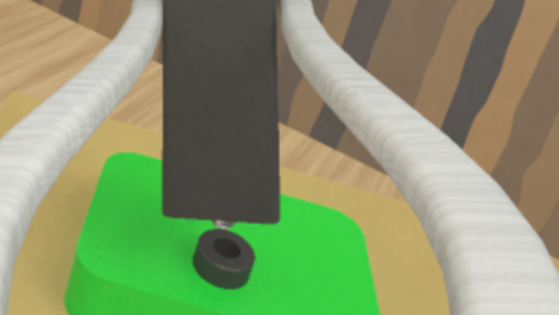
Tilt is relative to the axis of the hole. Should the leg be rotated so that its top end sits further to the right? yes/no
yes
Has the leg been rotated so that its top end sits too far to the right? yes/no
no
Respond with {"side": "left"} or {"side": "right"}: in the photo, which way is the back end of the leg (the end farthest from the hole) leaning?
{"side": "left"}
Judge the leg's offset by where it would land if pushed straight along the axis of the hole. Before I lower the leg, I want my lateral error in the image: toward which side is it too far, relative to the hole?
The left.
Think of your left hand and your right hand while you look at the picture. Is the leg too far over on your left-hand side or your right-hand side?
It's too far over on the left-hand side.
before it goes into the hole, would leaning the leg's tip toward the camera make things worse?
no
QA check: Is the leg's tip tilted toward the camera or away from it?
The tip is tilted 8° away from the camera.
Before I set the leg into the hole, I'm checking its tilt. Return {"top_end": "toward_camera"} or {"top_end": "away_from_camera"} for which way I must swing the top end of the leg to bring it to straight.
{"top_end": "away_from_camera"}
